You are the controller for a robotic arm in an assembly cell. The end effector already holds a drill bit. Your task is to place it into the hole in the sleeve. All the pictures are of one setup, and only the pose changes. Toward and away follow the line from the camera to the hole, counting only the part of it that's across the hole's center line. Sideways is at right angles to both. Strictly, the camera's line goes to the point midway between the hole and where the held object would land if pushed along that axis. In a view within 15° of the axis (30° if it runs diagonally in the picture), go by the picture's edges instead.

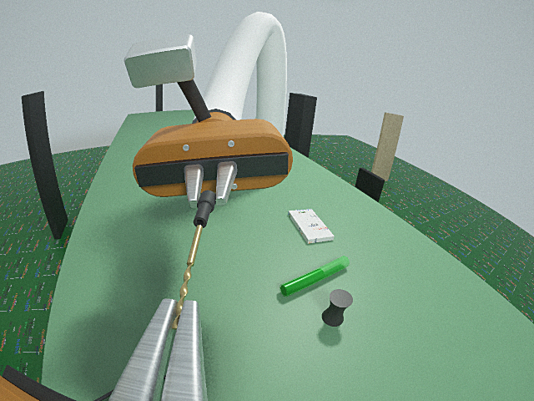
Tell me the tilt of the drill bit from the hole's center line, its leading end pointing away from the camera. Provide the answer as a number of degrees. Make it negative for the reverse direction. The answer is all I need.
-2

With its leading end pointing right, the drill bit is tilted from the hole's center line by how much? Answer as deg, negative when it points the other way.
-2

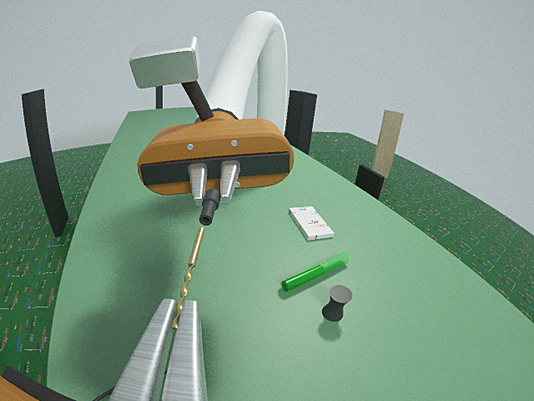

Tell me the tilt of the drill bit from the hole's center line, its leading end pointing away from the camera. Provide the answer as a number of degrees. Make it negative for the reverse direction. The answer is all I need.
0

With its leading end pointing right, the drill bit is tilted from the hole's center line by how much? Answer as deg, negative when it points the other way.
0

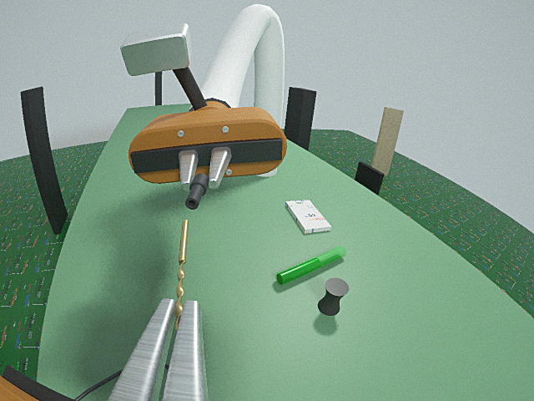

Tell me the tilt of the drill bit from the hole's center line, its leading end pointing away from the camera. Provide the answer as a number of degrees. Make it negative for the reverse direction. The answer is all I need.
-1

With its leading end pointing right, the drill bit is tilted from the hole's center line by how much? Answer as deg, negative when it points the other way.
-10

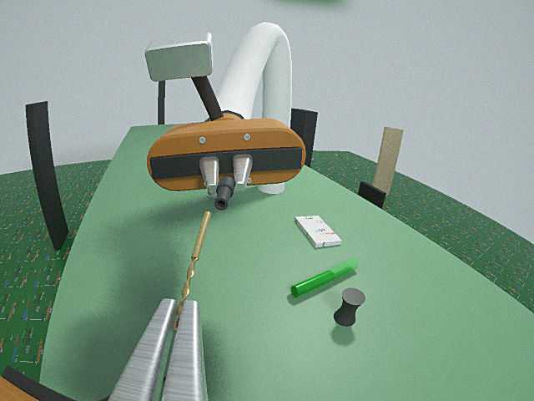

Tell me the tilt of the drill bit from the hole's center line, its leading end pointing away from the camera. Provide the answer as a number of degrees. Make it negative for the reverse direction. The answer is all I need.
-19

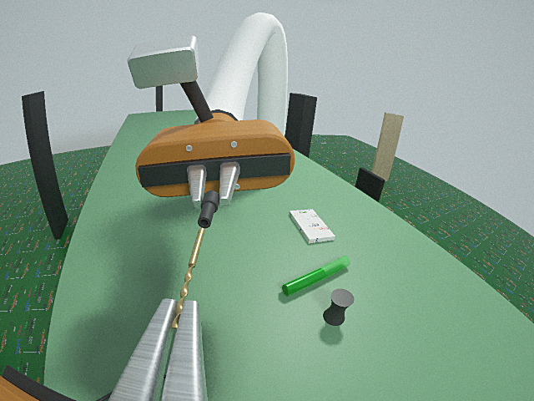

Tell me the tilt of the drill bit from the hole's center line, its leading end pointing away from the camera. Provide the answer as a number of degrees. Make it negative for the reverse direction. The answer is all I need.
0

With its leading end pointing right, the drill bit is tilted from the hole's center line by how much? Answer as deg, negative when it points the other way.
0

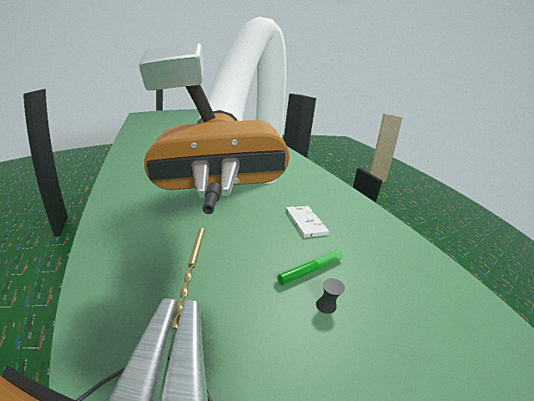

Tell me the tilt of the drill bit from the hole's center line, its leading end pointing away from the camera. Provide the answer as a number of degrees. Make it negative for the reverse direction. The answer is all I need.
0

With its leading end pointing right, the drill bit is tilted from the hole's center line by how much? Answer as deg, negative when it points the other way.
0

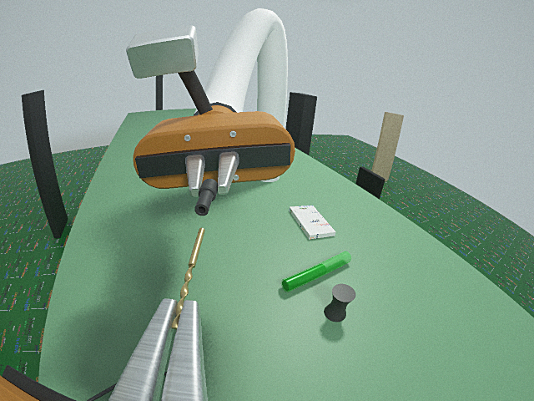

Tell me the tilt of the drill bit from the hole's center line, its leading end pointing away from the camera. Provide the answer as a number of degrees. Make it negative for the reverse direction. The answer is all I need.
0

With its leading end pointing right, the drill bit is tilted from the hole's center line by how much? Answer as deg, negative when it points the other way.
0

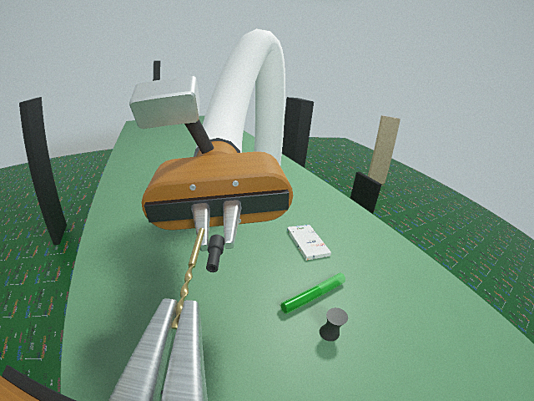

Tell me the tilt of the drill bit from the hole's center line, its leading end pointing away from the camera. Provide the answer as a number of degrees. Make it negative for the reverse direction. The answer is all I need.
-1

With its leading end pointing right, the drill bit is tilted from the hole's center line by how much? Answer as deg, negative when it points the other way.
1
